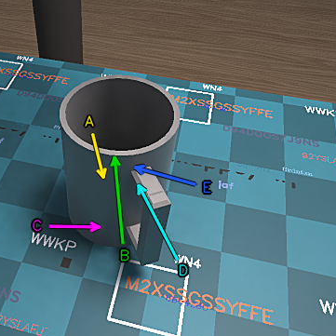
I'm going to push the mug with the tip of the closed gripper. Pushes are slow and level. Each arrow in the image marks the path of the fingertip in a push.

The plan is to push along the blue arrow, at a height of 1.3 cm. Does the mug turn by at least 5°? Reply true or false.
true
